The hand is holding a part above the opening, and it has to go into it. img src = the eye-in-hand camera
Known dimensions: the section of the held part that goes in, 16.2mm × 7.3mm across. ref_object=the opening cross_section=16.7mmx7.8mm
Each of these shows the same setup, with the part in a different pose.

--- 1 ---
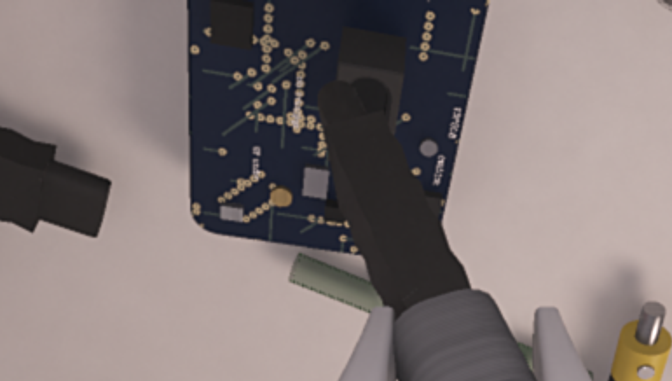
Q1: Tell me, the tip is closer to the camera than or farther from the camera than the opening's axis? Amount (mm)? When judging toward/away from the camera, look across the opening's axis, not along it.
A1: Closer, 4.4 mm
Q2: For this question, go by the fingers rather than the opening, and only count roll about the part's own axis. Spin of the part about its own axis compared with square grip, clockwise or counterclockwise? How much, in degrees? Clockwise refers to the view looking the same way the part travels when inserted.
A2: Counterclockwise, 2°
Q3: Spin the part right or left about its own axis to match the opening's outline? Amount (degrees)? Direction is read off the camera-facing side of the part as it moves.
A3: Right, 15°
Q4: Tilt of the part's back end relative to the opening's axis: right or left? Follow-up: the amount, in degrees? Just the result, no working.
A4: Right, 21°
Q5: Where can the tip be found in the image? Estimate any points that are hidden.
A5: (339, 116)

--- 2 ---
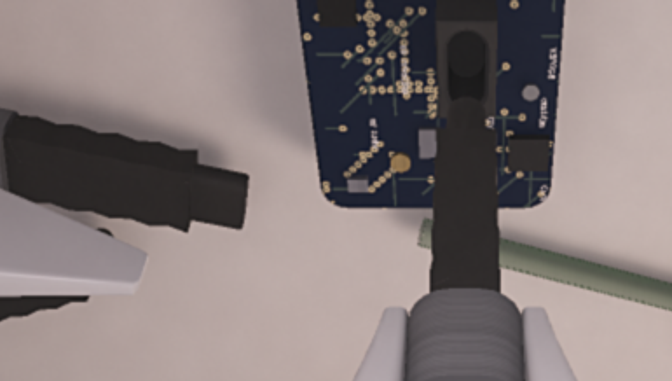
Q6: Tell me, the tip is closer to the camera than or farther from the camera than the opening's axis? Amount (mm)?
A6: 0.0 mm
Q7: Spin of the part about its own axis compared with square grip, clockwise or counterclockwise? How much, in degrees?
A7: 0°
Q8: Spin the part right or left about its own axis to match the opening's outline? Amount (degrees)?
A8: 0°
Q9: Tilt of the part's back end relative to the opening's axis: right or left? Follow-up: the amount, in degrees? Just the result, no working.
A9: 0°
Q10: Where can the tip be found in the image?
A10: (466, 134)

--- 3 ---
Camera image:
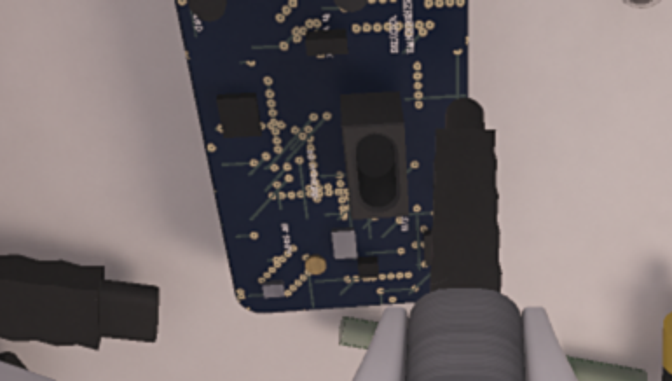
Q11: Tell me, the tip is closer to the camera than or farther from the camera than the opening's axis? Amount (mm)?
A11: Closer, 10.5 mm
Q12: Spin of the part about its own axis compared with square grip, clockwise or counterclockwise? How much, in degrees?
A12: Clockwise, 1°
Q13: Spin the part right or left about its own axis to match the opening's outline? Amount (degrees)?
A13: Left, 1°
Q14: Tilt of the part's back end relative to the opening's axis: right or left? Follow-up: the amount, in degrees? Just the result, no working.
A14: Left, 7°
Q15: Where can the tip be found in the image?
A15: (464, 134)
